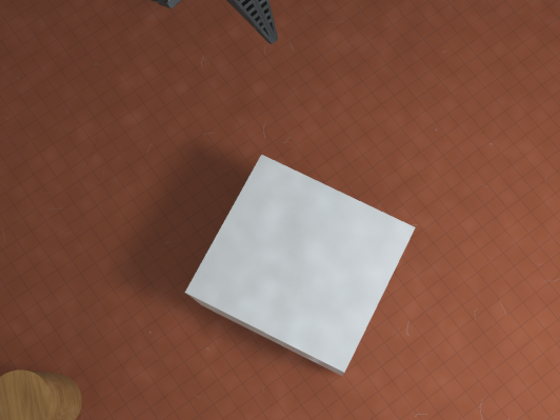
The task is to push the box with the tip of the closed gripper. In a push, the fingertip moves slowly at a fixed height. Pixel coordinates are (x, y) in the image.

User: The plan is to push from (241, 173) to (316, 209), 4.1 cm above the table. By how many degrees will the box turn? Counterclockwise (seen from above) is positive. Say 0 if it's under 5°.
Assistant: -24
